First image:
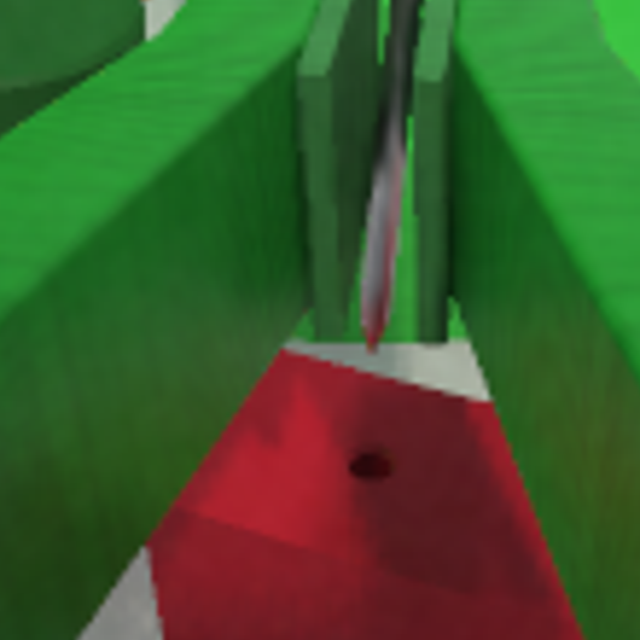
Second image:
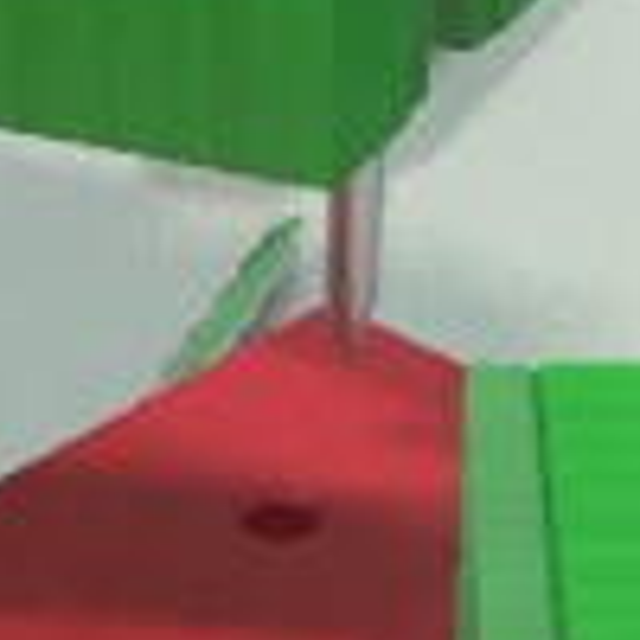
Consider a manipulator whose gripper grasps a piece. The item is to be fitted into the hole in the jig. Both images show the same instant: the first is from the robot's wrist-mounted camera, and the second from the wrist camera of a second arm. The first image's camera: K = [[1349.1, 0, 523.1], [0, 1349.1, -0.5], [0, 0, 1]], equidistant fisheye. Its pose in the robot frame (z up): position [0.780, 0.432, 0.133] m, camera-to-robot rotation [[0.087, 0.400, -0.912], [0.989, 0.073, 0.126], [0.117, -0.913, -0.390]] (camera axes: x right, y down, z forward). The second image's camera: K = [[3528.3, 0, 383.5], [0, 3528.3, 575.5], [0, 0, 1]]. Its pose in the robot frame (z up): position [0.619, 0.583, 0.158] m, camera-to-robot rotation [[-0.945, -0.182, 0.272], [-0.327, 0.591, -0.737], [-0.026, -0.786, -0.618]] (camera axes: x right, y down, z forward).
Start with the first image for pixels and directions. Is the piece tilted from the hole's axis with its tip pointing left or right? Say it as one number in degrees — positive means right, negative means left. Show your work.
Tip at [371, 353]
30 mm back along its center line: [398, 71]
If it were straight, that would be at [369, 77]
The difference has a component of 29.6 px right
At about 11.3 px/mm, that's 29.6 / 11.3 = 2.6 mm
Its back end leans asin(2.6 / 30) = 5° that way, so its tip points left
=> -5
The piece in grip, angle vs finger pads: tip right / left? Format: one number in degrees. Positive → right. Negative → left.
-6
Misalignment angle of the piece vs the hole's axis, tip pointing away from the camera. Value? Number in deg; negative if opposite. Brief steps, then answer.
Tip at [371, 353]
30 mm back along its center line: [398, 71]
If it were straight, that would be at [369, 77]
The difference has a component of 7.8 px away from the camera
At about 4.81 px/mm, that's 7.8 / 4.81 = 1.6 mm
Its back end leans asin(1.6 / 30) = 3° that way, so its tip points toward the camera
=> -3
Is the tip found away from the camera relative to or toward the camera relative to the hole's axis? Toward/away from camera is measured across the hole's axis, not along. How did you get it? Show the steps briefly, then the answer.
The first image: tip at [371, 353], hole at [370, 462]
The second image: tip at [348, 361], hole at [279, 512]
Let g be the gap along the axis, d the offset away from the first image's camera, and s the offset to the right in the first image
s ≈ 0.3 mm
In the first image it looks 10.8 mm out along the axis: 0.75 g + 0.66 d = 10.8
In the second image it looks 3.7 mm across the axis (right is positive): 0.94 d - 0.33 s = 3.7
Solving: g = 10.8 mm, d = 4.0 mm
=> away
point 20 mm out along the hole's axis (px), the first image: [367, 300]
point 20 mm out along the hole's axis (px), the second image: [281, 198]
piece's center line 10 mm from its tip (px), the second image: [355, 208]
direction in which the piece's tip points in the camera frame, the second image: [-0.05, 0.76, 0.65]
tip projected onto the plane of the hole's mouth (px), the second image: [344, 528]
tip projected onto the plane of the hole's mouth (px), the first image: [373, 436]
